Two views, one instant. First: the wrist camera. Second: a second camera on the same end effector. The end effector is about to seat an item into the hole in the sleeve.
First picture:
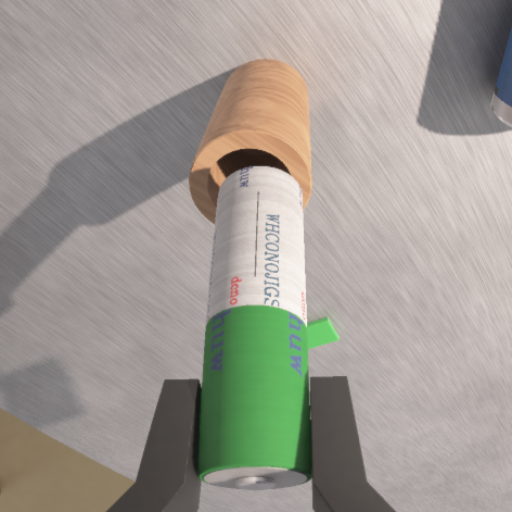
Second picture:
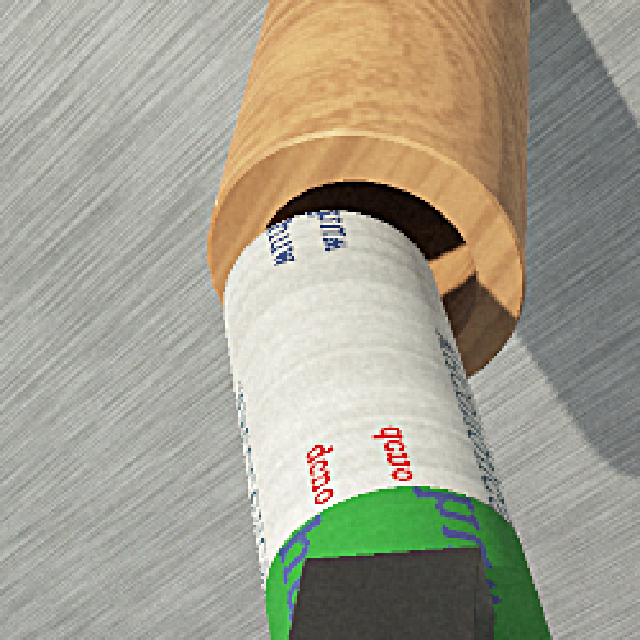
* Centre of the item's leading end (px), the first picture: (260, 196)
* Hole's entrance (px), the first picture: (249, 186)
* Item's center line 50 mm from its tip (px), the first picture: (255, 379)
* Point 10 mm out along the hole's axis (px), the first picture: (246, 205)
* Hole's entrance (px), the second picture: (368, 280)
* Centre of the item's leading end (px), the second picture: (332, 306)
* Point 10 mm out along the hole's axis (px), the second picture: (360, 340)
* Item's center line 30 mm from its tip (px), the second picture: (380, 508)
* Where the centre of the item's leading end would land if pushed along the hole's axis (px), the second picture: (341, 252)
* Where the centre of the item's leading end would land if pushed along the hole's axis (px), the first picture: (262, 179)
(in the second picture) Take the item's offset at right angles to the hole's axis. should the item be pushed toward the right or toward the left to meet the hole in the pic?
toward the right
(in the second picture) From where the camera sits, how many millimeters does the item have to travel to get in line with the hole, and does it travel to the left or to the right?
3.2 mm, to the right
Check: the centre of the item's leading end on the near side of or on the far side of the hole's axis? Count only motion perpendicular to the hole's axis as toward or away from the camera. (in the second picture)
Near side
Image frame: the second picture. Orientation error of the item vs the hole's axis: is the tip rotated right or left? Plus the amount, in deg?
Left, 13°
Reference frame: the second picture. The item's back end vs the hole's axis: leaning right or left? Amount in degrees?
Right, 13°
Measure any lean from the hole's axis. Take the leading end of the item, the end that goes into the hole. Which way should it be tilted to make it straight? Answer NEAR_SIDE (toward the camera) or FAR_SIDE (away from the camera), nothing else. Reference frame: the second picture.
NEAR_SIDE
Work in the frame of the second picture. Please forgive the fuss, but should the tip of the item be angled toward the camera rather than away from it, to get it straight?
Yes
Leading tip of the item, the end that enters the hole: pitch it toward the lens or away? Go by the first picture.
Away
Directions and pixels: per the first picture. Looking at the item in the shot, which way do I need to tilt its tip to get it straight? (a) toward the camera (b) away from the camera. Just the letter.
b
